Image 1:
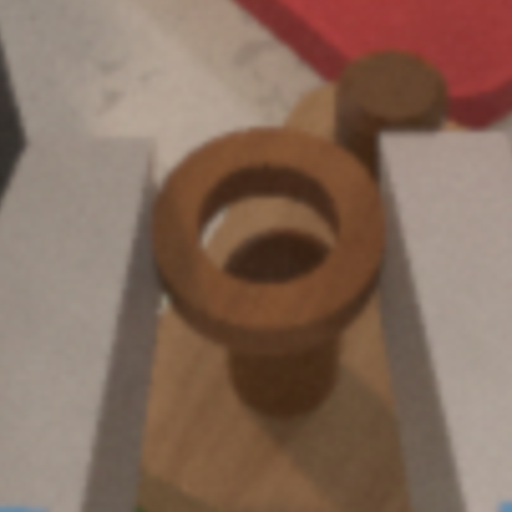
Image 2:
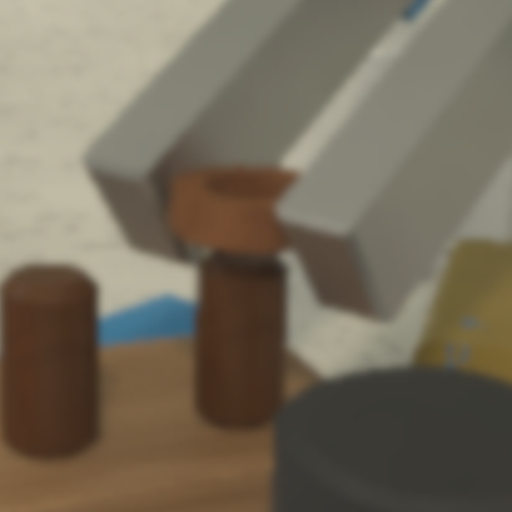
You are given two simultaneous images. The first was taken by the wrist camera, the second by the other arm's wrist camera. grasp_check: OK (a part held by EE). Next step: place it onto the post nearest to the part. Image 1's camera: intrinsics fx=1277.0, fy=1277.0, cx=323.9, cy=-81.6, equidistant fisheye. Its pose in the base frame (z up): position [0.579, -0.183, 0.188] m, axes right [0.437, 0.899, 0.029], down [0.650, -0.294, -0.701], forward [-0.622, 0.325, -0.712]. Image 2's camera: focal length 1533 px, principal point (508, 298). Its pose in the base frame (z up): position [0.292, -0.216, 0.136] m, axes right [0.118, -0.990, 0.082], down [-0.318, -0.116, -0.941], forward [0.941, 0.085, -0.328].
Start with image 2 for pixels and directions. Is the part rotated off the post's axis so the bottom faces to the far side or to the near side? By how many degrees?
0 deg
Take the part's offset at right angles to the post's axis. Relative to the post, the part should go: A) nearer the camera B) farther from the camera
B
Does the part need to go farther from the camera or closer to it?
Farther from the camera, by 1 mm.
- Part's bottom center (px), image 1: (268, 254)
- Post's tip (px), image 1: (283, 274)
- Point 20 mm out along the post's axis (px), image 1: (284, 179)
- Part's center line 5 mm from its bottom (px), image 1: (268, 231)
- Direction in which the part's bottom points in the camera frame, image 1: [-0.03, 0.70, 0.71]
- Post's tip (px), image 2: (243, 255)
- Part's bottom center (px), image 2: (252, 229)
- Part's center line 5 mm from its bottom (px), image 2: (253, 198)
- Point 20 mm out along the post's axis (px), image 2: (246, 130)
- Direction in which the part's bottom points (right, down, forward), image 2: [-0.08, 0.94, 0.33]
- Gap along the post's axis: 5 mm
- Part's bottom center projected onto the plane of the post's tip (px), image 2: (251, 257)
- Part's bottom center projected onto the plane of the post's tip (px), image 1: (268, 274)
